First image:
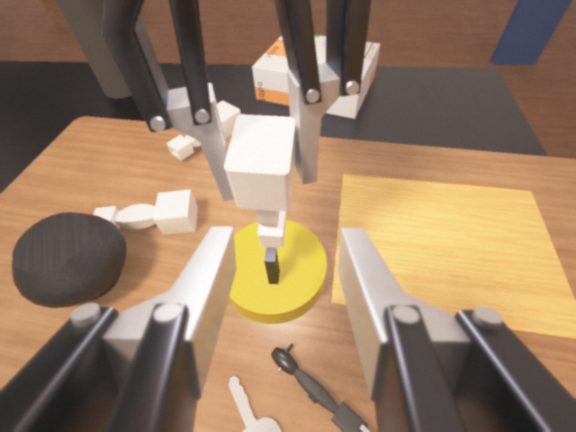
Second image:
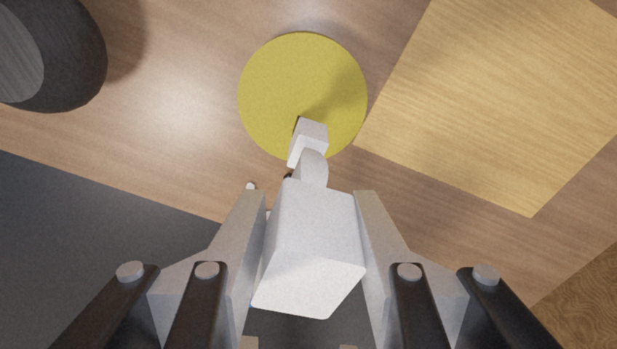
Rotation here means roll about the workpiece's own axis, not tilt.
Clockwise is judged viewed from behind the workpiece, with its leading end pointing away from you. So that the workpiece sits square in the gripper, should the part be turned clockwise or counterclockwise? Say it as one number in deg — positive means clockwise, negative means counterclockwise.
-19
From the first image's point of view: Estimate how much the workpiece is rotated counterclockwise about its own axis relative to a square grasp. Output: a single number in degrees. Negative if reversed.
-19
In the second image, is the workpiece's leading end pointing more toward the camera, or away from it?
away
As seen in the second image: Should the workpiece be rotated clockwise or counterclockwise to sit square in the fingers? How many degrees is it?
19° counterclockwise
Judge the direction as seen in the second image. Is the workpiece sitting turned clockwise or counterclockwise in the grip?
clockwise
